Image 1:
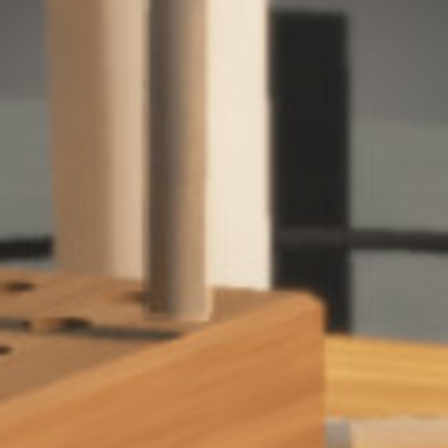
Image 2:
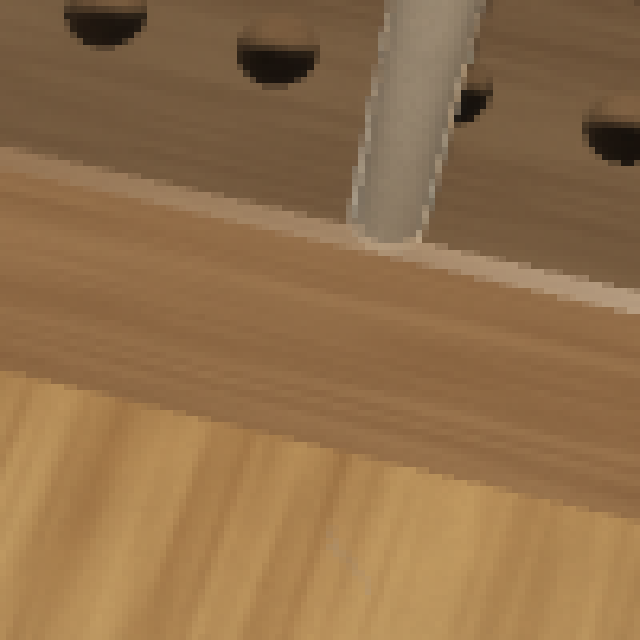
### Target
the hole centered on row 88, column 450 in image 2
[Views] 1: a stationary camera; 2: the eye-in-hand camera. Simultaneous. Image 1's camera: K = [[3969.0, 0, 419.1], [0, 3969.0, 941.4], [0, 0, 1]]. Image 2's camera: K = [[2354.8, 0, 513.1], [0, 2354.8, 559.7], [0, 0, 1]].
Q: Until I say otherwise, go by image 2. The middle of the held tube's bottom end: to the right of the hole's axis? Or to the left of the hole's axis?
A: Left

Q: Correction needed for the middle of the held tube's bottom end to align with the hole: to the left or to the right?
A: Right

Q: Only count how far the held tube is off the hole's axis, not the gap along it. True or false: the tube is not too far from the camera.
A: True

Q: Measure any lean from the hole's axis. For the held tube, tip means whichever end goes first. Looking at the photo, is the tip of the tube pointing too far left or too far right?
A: It's pointing too far left.

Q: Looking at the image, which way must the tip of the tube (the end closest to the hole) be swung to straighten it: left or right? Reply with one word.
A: right

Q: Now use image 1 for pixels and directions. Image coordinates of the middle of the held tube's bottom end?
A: (175, 321)

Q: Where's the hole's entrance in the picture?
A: (56, 323)

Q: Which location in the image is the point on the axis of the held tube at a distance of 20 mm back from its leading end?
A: (177, 147)

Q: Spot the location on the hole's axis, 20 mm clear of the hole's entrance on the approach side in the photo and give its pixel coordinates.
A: (50, 155)

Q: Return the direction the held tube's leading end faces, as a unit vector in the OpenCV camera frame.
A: [-0.02, 0.98, 0.18]

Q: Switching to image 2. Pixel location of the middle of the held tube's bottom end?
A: (387, 221)

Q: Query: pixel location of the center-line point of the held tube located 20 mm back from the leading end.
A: (409, 118)

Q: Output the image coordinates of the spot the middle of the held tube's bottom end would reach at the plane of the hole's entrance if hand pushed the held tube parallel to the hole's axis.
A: (388, 230)

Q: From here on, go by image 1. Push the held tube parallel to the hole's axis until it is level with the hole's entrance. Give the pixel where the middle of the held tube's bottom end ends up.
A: (176, 337)

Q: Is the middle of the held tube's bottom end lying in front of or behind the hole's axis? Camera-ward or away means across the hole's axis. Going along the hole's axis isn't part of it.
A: In front

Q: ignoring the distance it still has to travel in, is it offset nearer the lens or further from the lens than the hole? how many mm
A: nearer the lens, 10.3 mm
